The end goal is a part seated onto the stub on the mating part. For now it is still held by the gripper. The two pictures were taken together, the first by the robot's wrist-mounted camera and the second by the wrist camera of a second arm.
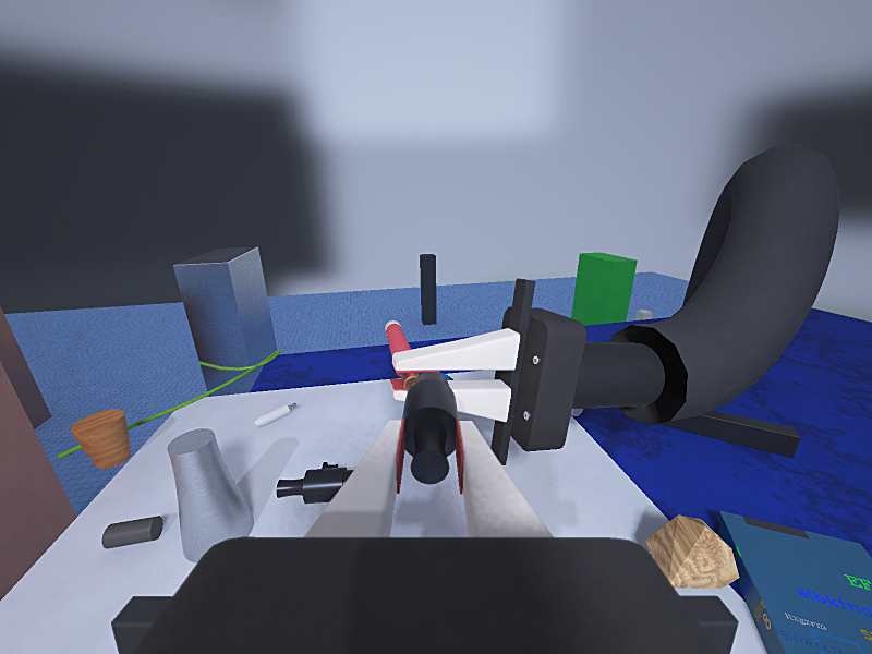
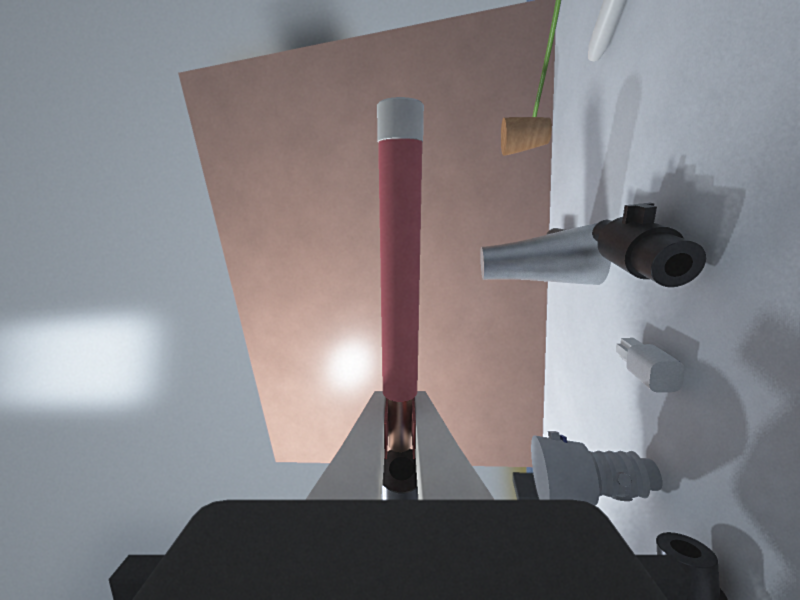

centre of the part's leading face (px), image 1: [430, 389]
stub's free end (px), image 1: [413, 385]
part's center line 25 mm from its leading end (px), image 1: [430, 410]
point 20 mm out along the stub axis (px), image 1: [418, 401]
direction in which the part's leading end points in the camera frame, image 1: [-0.01, -0.23, 0.97]
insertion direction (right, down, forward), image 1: [-0.20, -0.23, 0.95]
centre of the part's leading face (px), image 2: [401, 468]
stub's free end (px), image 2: [399, 445]
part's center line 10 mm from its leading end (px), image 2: [401, 483]
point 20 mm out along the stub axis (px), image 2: [399, 482]
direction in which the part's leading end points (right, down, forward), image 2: [-0.01, -0.88, -0.47]
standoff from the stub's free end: 3.3 mm
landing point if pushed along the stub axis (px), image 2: [401, 461]
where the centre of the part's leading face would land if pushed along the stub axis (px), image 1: [429, 386]
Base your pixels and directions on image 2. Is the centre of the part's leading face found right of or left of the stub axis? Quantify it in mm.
0.8 mm right
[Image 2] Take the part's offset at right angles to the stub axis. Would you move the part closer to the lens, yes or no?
No
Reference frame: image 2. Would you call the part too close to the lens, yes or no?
Yes
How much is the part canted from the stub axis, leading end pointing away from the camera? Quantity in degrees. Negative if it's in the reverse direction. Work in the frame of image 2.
-11
